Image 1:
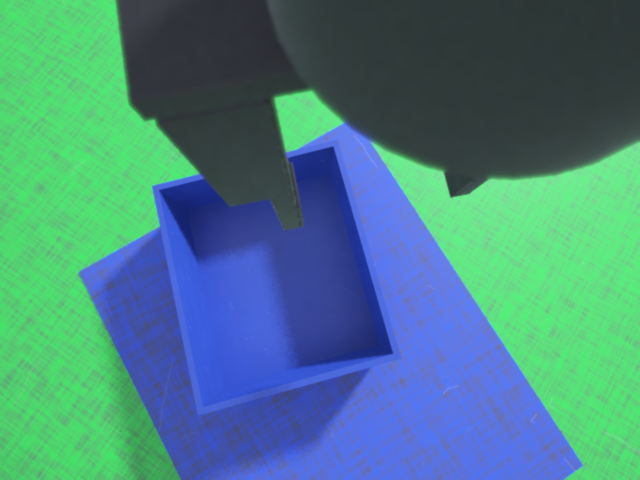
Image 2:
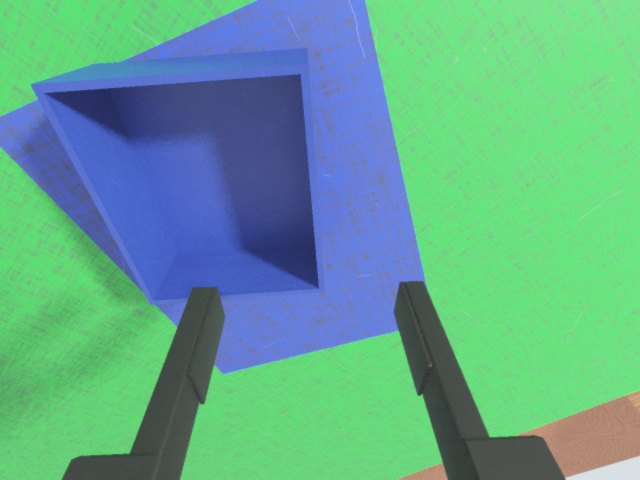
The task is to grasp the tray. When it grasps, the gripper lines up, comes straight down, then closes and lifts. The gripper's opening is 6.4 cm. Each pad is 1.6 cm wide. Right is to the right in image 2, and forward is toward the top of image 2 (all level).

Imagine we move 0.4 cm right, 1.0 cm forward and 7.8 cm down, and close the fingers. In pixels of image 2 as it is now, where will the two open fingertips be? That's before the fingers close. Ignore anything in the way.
(254, 179) and (372, 177)

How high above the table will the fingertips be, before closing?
6.4 cm

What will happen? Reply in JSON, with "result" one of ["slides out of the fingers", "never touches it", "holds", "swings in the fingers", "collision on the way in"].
{"result": "never touches it"}
